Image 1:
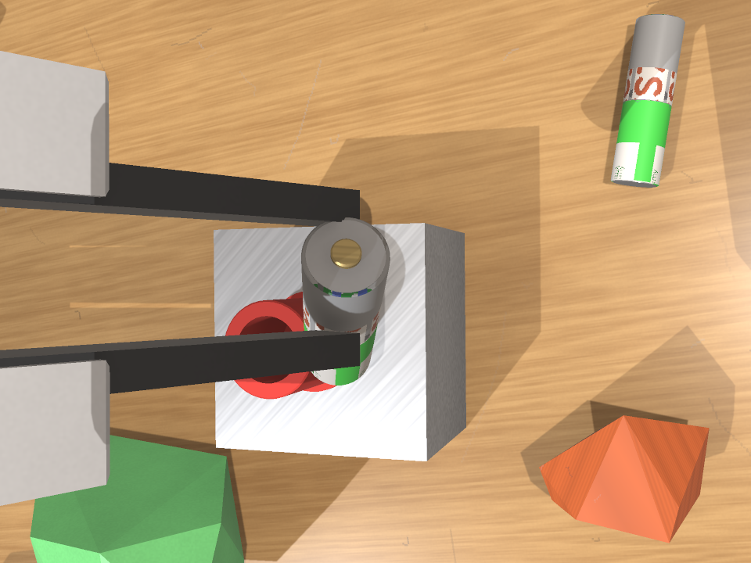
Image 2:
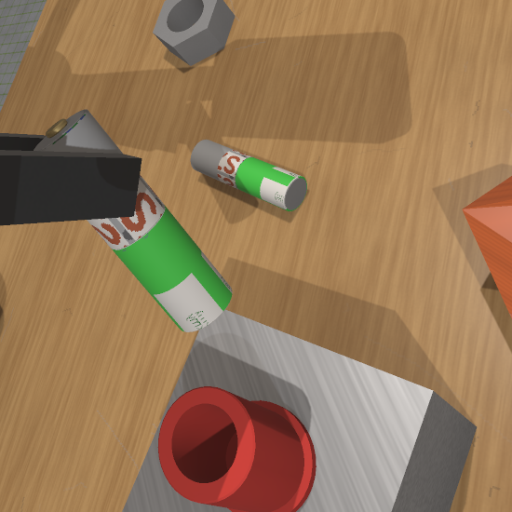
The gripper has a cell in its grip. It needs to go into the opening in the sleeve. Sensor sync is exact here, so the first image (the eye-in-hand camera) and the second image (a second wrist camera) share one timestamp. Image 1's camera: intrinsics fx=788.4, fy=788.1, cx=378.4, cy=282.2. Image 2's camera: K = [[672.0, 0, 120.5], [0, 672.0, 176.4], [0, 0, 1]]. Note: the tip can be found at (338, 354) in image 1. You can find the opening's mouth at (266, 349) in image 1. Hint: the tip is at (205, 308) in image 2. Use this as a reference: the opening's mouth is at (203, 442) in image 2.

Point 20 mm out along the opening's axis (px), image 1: (227, 357)
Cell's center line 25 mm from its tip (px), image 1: (341, 312)
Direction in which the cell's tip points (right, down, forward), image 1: [-0.07, 0.40, 0.91]
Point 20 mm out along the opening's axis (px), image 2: (156, 427)
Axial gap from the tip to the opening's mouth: 18.9 mm
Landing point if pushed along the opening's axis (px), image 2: (244, 331)
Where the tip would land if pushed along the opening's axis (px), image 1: (366, 347)

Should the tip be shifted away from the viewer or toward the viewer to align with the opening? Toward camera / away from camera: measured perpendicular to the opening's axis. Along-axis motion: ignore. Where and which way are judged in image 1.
Away

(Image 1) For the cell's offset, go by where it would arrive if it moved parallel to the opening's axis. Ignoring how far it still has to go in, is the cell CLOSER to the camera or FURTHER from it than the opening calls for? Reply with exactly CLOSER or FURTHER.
CLOSER

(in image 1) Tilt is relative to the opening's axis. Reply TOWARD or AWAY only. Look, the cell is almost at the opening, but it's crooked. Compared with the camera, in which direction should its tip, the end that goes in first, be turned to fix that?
TOWARD

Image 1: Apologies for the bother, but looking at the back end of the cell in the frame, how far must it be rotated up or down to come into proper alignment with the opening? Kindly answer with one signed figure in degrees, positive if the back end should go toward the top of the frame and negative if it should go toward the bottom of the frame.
-18°
